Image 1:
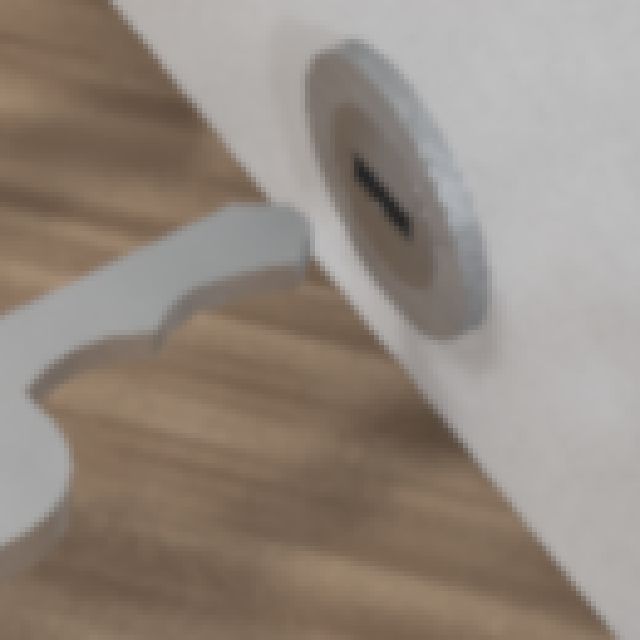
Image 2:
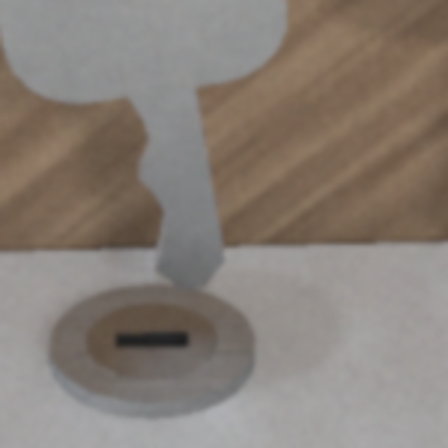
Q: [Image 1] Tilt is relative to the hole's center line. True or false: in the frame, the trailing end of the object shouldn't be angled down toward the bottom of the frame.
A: True
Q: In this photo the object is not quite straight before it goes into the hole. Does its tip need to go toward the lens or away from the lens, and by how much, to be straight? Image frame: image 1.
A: Toward the lens, 10.1°
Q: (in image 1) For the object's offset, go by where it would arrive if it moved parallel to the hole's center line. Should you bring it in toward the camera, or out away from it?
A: In toward the camera
